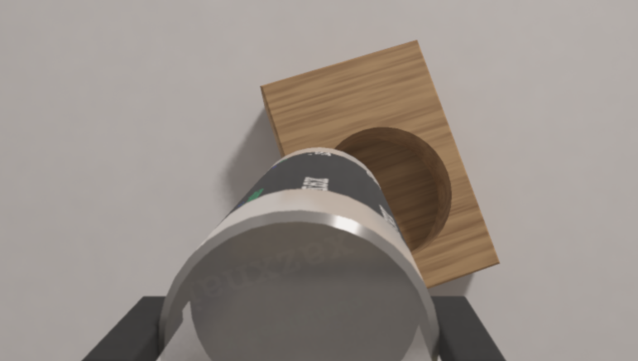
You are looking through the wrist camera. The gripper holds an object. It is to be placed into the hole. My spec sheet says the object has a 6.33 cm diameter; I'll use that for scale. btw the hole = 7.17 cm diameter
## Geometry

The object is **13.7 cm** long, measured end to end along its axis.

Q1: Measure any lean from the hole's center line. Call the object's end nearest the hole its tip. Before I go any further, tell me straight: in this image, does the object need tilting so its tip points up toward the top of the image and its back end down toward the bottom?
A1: No
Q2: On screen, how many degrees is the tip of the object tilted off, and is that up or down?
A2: 19°, up
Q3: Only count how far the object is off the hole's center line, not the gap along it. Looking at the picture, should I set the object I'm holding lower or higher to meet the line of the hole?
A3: higher
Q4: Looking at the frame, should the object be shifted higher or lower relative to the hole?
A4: Higher
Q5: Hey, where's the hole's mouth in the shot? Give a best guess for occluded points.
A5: (385,192)
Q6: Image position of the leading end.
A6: (319,213)
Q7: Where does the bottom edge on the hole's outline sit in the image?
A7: (386,260)
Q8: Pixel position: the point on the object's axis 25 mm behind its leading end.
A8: (317,225)
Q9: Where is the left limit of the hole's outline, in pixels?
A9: (317,192)
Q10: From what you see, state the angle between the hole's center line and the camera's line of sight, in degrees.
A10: 13
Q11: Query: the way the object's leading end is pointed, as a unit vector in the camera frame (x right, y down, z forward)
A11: [0.00, -0.20, 0.98]
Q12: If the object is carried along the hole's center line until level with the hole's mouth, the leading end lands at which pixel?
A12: (317,217)
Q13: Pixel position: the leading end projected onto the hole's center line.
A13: (392,186)
